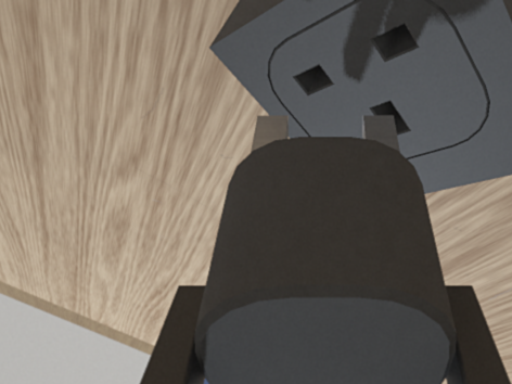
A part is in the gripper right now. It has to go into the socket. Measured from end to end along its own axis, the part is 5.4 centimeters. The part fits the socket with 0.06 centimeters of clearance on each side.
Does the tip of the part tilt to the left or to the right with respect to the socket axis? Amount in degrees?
12° left
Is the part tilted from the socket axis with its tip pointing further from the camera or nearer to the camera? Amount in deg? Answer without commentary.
18° further
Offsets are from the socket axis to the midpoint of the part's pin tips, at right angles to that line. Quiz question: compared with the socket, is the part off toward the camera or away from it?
Away from it
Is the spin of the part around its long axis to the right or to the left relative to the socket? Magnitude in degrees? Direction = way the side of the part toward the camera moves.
35° right
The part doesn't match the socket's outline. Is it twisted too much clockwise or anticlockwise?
clockwise
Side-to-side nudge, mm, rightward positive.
5.3 mm
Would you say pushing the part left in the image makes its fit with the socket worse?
Yes
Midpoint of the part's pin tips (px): (325, 160)
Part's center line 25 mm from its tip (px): (325, 236)
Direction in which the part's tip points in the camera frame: [0.00, -0.72, 0.70]
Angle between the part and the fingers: 0°
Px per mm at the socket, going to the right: 4.4
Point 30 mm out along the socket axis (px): (338, 196)
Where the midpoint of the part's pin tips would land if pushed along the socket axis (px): (344, 111)
